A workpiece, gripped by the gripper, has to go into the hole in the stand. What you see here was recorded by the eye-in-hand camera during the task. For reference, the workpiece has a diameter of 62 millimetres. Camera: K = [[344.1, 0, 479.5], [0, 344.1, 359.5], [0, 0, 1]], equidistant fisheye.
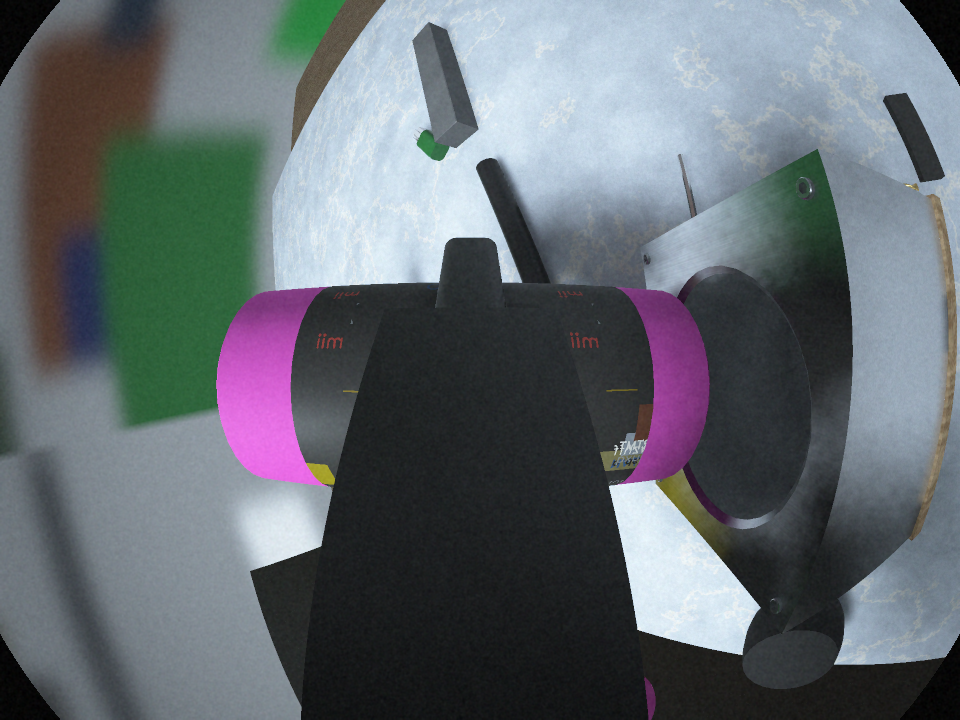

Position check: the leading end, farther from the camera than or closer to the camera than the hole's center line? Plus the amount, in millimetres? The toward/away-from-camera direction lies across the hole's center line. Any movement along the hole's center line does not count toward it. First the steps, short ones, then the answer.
Leading end at (656,384), hole at (718,400)
Gap along the axis ≈ 7.0 mm
Pushed straight in, it lands at (674,381)
Its miss has a component of 40.4 px farther from the camera
Scale that way ≈ 1.54 px/mm
Offset = 40.4 / 1.54 = 26.2 mm
So: 26.2 mm farther

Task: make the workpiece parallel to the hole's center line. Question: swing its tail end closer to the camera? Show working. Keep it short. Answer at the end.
If it were straight, the workpiece would be seen about 66° from end-on
It's seen about 59° from end-on
Its tail end leans 66 - 59 = 7° closer to the camera, so its leading end points farther from the camera
So: no

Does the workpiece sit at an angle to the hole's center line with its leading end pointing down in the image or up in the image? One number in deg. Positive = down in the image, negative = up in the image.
6
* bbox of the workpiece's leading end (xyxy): [621, 297, 710, 471]
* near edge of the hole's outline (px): (803,388)
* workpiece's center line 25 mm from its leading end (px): (588,386)
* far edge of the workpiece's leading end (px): (621,391)
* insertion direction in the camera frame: [0.99, -0.12, -0.09]
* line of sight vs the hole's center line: 57°
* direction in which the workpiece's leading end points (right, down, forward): [1.00, 0.00, 0.03]
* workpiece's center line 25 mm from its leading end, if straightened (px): (586,395)
